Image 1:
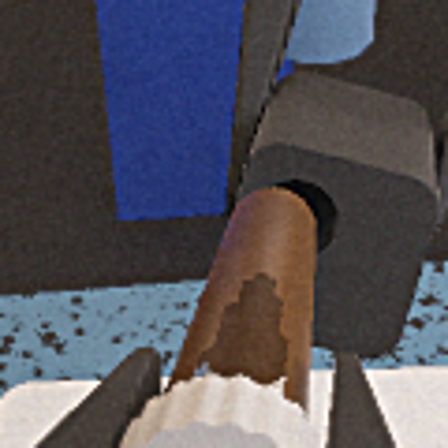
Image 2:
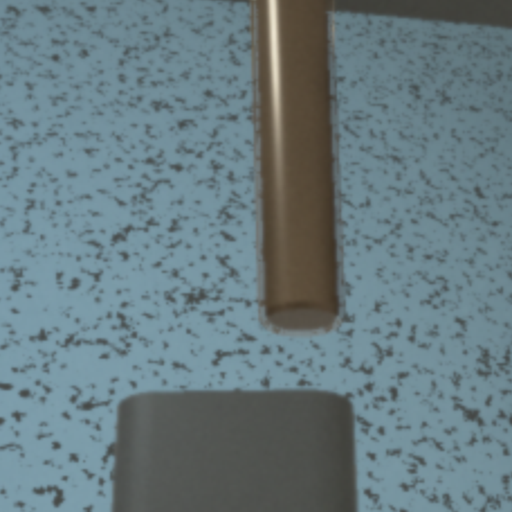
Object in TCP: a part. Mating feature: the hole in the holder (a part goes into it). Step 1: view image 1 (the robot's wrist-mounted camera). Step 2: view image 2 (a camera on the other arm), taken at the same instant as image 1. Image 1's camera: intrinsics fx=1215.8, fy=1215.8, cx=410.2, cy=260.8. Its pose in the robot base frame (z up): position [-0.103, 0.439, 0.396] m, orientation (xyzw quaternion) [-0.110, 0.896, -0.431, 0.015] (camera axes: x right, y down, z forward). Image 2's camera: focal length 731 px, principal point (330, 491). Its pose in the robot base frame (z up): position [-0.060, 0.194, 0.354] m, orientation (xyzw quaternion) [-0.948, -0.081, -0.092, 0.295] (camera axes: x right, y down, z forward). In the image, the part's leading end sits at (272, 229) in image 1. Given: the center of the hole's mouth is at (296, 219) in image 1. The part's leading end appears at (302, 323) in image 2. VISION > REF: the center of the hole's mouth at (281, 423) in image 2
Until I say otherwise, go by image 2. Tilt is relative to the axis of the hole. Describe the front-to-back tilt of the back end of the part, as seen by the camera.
Leaning toward the camera
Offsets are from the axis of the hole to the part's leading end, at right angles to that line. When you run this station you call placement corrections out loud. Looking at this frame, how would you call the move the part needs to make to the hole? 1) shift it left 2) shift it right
1
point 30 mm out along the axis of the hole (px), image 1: (282, 286)
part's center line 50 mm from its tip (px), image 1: (255, 312)
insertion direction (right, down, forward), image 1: [-0.01, -0.38, 0.92]
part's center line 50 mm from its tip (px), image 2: (293, 43)
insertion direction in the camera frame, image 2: [0.03, 0.96, -0.28]
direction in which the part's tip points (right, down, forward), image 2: [0.04, 0.99, -0.12]
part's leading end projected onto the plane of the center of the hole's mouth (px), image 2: (304, 415)
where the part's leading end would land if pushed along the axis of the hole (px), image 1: (281, 196)
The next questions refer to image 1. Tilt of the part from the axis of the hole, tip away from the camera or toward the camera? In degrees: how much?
away, 9.4 degrees
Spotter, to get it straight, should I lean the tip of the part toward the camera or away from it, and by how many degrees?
Toward the camera, 9.4°
